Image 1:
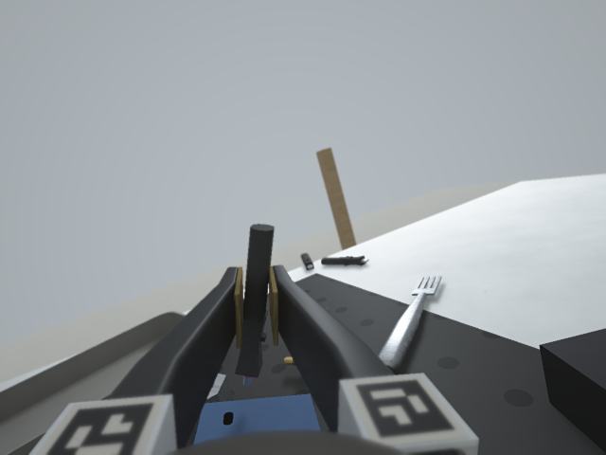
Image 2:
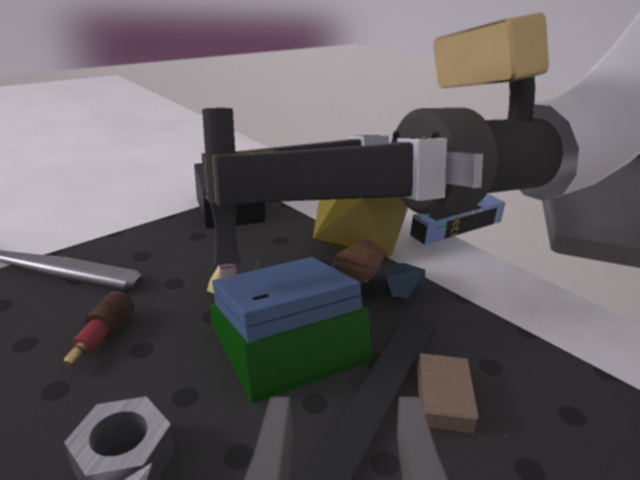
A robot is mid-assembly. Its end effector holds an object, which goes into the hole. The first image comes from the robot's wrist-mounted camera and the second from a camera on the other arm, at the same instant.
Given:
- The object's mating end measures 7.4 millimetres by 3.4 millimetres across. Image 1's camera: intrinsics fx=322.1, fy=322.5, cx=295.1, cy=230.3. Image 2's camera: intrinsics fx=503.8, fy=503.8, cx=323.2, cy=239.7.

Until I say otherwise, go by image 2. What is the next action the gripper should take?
Swing the object's back end 4° to the left and 8° nearer to the camera, pivoting on its tip. Twist it 13° anticlockwise, as seen from its back end. Move the object 13.3 mm to the right and 5.2 mm nearer to the camera. Then push it straight in.
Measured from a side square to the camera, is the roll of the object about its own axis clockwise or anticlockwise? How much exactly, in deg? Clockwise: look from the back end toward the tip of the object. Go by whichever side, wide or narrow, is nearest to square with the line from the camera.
Hard to tell from this view: somewhere between 9° clockwise and 19° anticlockwise. A closer look or another angle would help.
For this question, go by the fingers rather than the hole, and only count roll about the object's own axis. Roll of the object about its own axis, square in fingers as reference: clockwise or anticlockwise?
clockwise
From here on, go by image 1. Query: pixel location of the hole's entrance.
(228, 418)
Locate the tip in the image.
(248, 381)
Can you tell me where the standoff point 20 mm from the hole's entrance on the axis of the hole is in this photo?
(226, 375)
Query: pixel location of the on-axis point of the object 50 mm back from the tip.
(257, 282)
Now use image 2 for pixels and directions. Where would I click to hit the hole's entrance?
(260, 297)
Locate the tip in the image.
(228, 277)
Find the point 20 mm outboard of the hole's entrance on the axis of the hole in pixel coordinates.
(255, 255)
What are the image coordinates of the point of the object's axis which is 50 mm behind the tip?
(221, 167)
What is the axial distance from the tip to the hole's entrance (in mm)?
9.6 mm
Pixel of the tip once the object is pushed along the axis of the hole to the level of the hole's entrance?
(231, 297)
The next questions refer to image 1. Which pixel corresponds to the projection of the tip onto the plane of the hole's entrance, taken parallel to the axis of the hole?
(248, 400)
